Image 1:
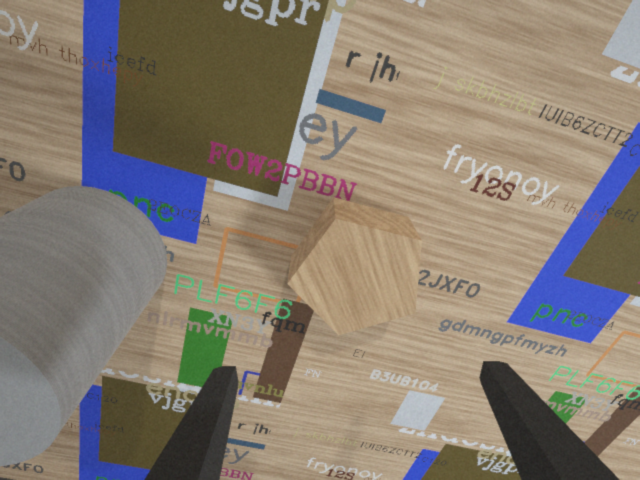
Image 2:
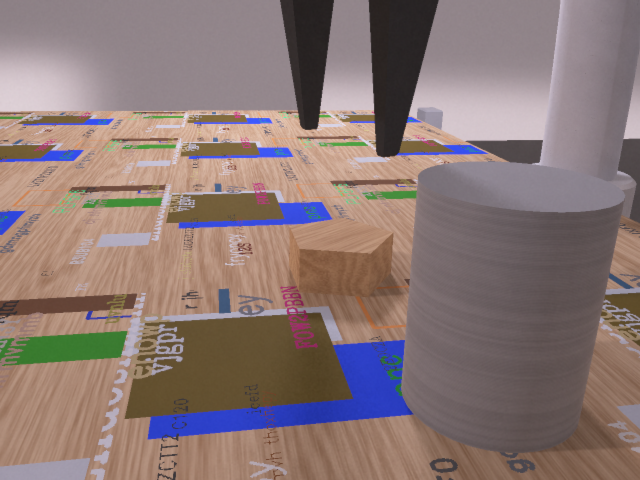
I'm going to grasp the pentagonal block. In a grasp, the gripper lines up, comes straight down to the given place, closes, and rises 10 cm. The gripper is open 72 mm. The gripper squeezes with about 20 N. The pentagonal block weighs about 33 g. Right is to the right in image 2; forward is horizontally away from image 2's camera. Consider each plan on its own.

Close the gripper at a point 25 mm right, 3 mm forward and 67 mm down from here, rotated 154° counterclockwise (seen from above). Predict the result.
It slips out as the fingers close.

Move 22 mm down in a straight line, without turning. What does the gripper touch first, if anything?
Nothing

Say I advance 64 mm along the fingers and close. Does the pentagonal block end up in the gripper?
Yes

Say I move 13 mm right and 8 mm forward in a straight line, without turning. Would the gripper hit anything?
No.

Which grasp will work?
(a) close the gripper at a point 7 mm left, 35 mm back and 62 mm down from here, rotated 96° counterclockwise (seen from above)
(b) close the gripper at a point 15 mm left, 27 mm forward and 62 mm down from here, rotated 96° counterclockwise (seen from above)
(b)

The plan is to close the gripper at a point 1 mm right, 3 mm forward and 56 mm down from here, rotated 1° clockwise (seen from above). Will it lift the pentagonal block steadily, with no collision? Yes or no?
Yes

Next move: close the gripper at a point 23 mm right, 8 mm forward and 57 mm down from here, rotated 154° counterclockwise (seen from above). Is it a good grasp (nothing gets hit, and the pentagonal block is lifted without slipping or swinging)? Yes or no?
No

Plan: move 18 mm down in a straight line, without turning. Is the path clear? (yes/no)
yes

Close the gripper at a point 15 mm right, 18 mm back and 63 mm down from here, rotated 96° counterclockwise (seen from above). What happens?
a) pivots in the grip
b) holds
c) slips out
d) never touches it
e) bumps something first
c

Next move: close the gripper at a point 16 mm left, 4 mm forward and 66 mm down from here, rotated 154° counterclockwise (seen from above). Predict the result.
It's held firmly, and lifts cleanly.

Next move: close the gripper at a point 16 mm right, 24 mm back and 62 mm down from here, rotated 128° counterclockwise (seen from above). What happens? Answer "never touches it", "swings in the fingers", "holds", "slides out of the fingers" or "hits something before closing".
hits something before closing
